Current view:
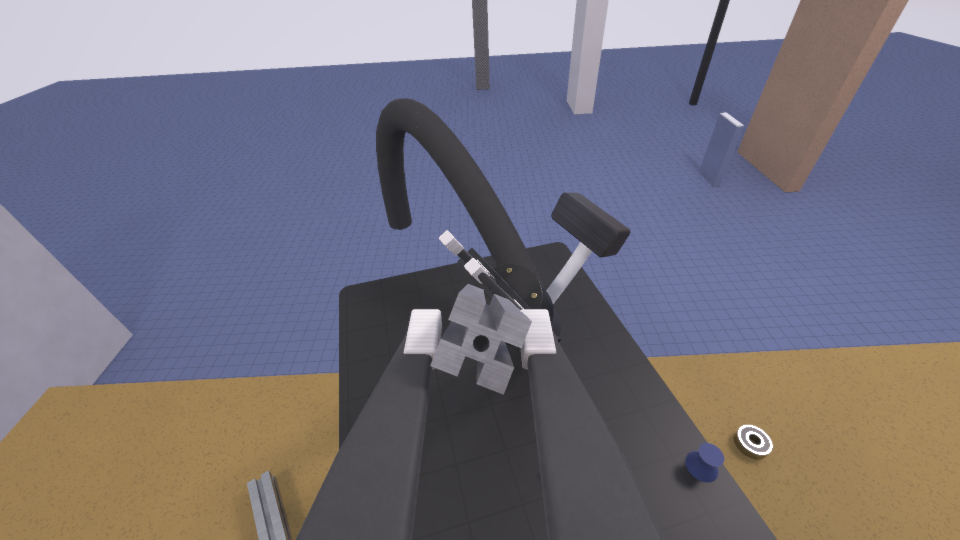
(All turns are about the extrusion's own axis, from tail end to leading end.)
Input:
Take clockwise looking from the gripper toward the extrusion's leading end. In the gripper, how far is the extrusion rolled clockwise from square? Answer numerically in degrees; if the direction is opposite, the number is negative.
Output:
21
